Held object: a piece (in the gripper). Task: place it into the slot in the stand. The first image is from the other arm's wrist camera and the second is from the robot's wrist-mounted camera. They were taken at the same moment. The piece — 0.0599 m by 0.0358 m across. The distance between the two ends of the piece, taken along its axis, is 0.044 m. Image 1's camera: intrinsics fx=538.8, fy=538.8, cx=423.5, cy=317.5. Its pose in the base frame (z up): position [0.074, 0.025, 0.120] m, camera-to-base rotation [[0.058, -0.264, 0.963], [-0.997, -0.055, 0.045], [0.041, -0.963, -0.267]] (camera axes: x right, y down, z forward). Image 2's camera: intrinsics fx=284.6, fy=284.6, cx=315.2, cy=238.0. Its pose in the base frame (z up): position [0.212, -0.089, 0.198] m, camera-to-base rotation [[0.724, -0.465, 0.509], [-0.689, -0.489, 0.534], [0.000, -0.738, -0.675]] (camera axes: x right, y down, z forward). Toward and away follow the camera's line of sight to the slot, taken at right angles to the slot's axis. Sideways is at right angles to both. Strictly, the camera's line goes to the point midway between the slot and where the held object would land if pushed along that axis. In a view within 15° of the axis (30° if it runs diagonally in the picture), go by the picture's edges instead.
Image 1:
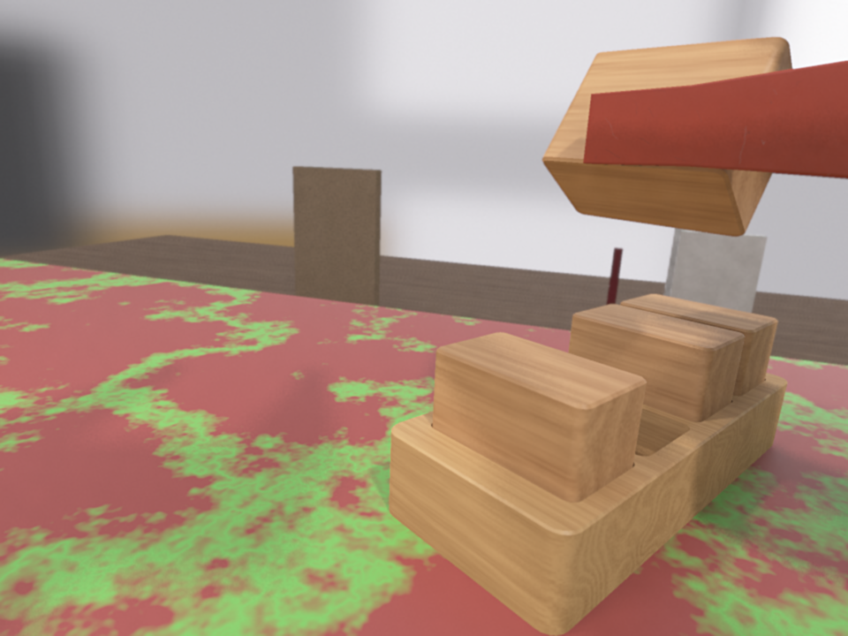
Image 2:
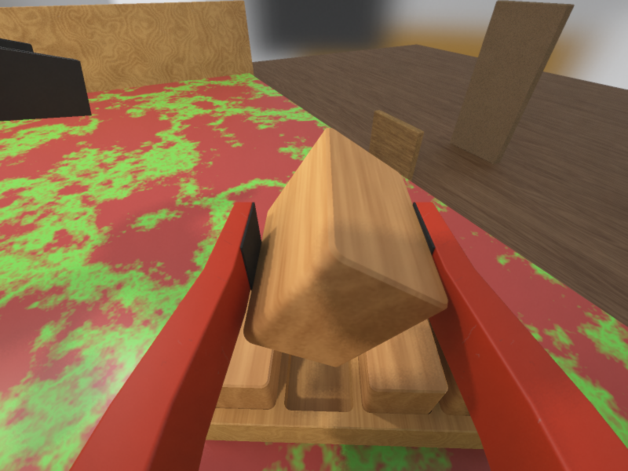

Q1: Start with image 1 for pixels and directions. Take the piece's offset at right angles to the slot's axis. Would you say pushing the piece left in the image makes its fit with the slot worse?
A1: No
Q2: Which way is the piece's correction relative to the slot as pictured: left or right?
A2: Left
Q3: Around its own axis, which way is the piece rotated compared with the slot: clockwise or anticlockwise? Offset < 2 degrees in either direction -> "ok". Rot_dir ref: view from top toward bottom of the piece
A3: ok
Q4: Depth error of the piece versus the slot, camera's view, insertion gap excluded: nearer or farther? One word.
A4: nearer
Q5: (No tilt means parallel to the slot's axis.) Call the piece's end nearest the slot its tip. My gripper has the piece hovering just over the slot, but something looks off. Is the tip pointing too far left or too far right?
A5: Too far left.
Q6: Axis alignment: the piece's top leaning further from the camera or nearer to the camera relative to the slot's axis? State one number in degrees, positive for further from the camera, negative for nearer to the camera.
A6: 30
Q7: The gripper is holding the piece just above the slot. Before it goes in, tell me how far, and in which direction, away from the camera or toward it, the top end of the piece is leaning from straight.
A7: 30 degrees, away from the camera
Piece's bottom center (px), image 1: [636, 197]
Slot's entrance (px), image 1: [593, 411]
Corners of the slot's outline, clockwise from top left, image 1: [502, 396], [555, 377], [693, 427], [645, 458]
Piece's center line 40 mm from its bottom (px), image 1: [687, 94]
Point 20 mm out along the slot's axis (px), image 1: [600, 362]
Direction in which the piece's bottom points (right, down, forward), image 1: [-0.46, 0.88, -0.12]
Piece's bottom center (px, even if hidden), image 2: [299, 278]
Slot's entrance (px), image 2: [319, 354]
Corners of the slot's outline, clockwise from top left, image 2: [293, 309], [347, 310], [354, 412], [283, 410]
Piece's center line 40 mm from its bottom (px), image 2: [369, 210]
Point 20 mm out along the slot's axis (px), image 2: [320, 337]
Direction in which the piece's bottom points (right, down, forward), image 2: [-0.55, 0.59, 0.59]
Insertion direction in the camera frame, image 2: [0.00, 0.74, 0.68]
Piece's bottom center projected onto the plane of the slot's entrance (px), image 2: [305, 369]
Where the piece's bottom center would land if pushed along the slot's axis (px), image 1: [603, 426]
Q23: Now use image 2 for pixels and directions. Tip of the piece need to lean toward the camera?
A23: Yes
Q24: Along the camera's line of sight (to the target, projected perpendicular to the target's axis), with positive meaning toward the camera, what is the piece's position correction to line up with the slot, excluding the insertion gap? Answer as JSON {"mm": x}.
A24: {"mm": -8.9}
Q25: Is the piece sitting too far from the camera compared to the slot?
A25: No
